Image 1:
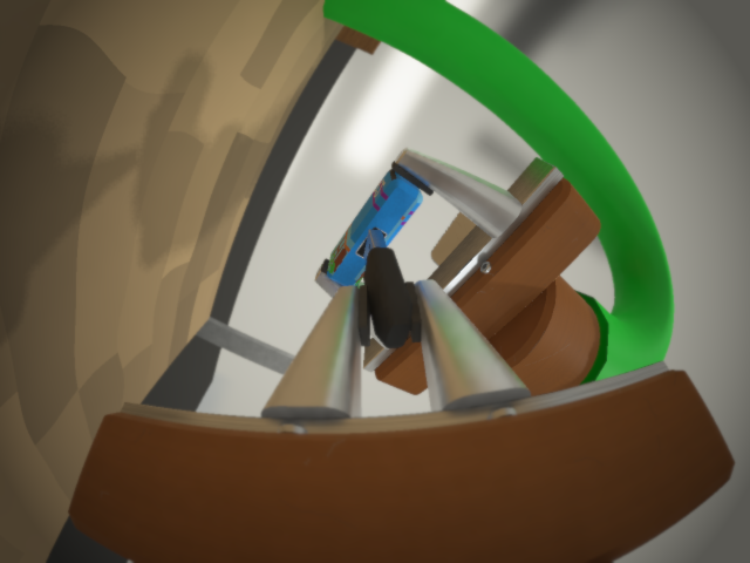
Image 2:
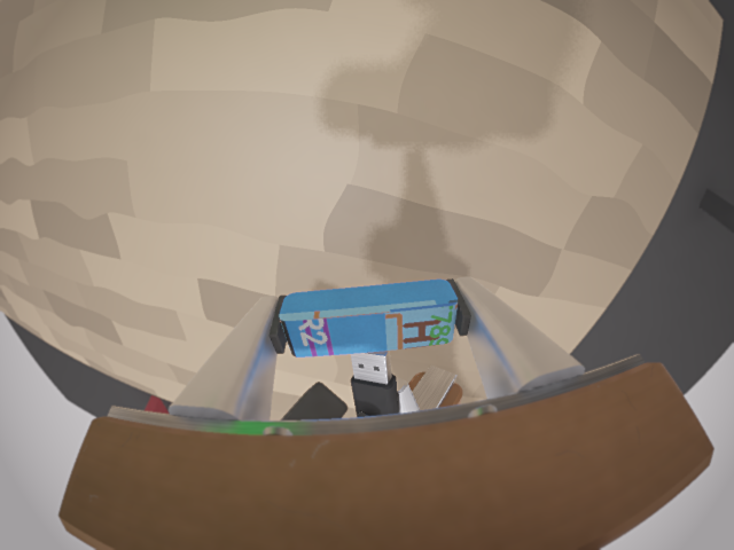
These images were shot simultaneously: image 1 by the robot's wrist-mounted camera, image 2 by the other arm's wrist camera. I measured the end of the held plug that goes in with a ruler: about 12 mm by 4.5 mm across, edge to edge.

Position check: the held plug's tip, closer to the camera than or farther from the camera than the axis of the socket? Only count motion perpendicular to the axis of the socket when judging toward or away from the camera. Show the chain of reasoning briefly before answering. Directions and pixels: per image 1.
Image 1: tip at (372,243), socket at (371,243)
Image 2: tip at (369,348), socket at (375,341)
Let g be the gap along the axis, d the offset away from image 1's camera, and s the offset to the right in image 1
s ≈ 0.4 mm
In image 1 it looks 0.0 mm out along the axis: 0.49 g + 0.87 d = 0.0
In image 2 it looks 2.1 mm out along the axis: 0.73 g + 0.38 d + 0.57 s = 2.1
Solving: g = 3.6 mm, d = -2.0 mm
So: closer

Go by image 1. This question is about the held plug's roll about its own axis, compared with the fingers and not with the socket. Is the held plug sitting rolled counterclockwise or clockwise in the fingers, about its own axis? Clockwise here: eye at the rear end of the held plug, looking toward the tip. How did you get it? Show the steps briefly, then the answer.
Across its tip, its midline runs from (365,243) to (378,244)
Square in the fingers, that would run from (365,244) to (378,242)
So it's rolled about 15° clockwise
So: clockwise

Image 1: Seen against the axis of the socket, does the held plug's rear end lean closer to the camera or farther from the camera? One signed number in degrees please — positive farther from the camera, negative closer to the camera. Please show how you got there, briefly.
If it were straight, the held plug would be seen about 29° from end-on
It's seen about 36° from end-on
Its rear end leans 36 - 29 = 7° farther from the camera, so its tip points closer to the camera
So: +7

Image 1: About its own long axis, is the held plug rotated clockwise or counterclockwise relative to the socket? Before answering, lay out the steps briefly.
Across its tip, its midline runs from (365,243) to (378,244)
Matched to the socket, that would run from (366,241) to (377,246)
So it's rolled about 24° counterclockwise
So: counterclockwise

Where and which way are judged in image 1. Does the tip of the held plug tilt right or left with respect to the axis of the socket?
left
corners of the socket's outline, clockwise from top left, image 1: (374,227), (386,234), (367,259), (356,253)
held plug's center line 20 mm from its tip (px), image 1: (382,282)
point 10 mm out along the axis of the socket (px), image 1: (371,258)
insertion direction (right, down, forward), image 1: [-0.03, -0.60, 0.80]
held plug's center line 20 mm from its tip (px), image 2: (375,394)
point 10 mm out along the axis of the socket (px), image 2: (377,363)
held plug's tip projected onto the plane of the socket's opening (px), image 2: (368,340)
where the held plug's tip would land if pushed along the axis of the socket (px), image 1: (372,239)

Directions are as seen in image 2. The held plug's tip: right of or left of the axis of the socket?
left

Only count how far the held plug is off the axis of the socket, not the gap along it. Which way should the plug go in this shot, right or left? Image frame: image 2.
It should go right.
